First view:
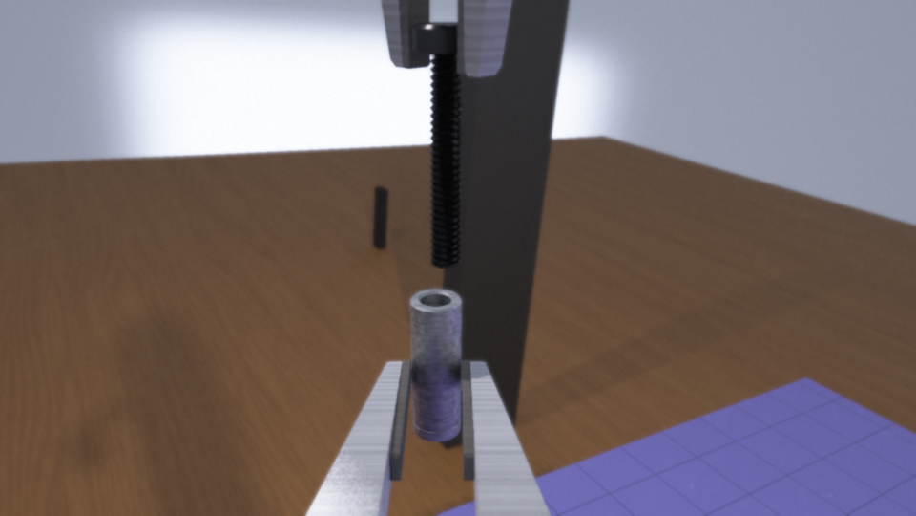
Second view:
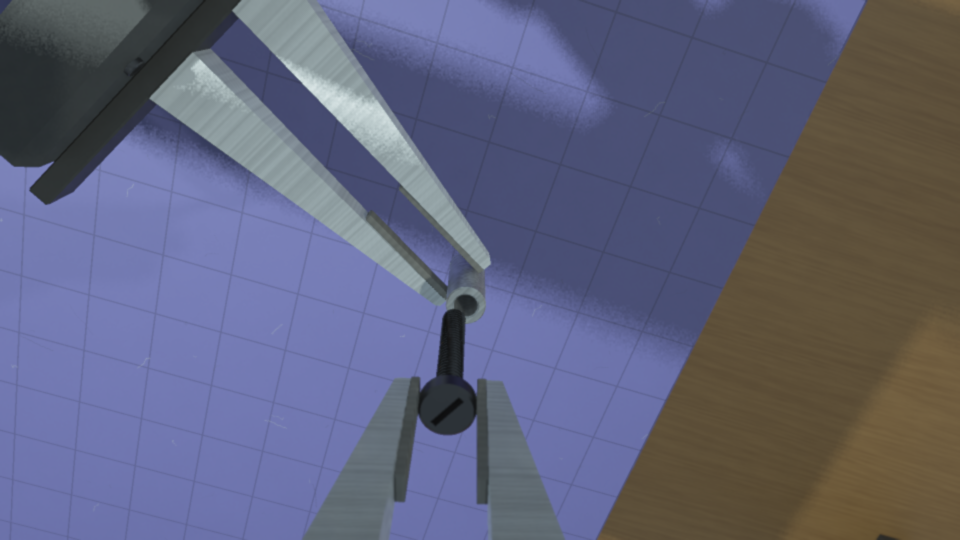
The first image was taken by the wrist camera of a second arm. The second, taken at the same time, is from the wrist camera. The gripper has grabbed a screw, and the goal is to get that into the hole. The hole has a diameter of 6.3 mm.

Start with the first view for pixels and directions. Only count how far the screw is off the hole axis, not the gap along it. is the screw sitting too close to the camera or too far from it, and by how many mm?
too close to the camera, 2.0 mm
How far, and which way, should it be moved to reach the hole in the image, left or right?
2.0 mm left
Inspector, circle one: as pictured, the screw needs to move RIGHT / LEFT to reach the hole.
Left
